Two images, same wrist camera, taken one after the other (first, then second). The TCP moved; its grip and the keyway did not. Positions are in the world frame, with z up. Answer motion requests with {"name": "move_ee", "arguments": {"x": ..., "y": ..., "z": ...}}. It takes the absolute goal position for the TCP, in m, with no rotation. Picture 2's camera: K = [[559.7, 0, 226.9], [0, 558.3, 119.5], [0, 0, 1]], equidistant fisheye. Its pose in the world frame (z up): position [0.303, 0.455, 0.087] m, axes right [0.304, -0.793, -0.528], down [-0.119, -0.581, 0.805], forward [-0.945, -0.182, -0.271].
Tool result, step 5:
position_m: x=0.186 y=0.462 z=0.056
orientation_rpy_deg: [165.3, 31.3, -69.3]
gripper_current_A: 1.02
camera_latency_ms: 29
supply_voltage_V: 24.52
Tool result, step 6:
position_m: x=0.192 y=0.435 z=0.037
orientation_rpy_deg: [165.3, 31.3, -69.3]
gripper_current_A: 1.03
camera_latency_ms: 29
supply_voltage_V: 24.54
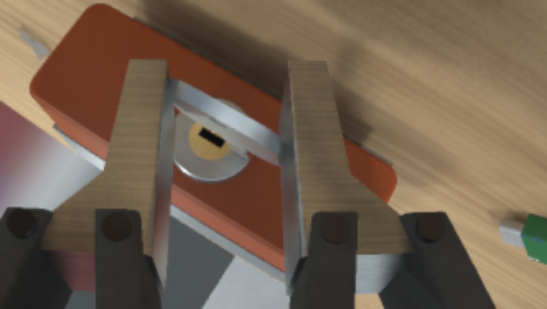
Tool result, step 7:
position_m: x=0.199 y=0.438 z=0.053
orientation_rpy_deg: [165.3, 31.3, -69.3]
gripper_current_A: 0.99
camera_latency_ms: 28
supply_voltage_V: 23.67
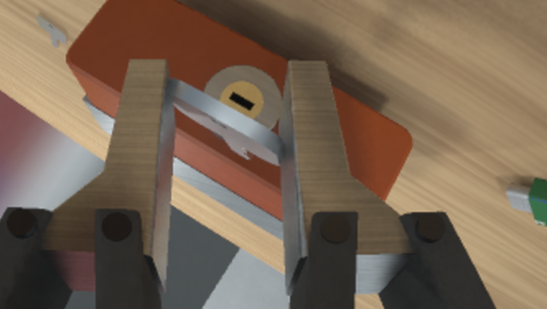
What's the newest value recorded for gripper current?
0.99 A

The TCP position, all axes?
x=0.199 y=0.438 z=0.053

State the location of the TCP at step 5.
x=0.186 y=0.462 z=0.056
